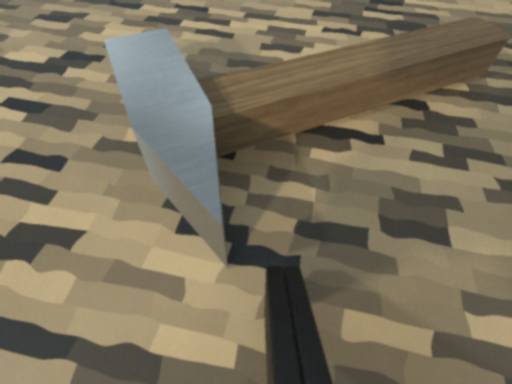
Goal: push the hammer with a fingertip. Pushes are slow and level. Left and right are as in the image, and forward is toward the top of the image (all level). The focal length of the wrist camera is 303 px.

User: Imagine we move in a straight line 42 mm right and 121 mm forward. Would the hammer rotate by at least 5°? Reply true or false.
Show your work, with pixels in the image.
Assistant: The push goes from (281, 290) to (345, 75).
In the image, it goes mostly up.
The center of mass is at (189, 112). Projected to the push's height, it's at (191, 124).
The push's line passes right of the center of mass.
Pushing up, right of the center of mass, turns it counterclockwise.
Answer: true
